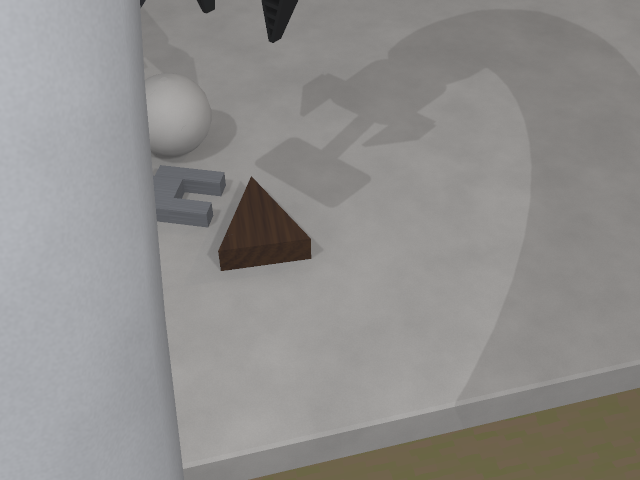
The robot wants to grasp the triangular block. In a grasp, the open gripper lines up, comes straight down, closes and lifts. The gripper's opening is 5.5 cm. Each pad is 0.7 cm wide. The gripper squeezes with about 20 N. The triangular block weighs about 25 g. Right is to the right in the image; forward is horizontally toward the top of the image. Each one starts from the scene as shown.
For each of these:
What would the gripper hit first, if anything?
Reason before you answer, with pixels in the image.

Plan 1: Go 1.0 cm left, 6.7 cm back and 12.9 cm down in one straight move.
Path of the gripper's tip: (240, 24) to (233, 245)
Height above the table: 13.1 cm to 0.2 cm
After 12.7 cm, a finger hits the triangular block at (267, 234).
Answer: The triangular block

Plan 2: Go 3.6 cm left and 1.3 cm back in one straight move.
Path of the gripper's tip: (240, 24) to (181, 35)
Height above the table: 13.1 cm to 13.1 cm
Nothing is in the way.
Answer: Nothing
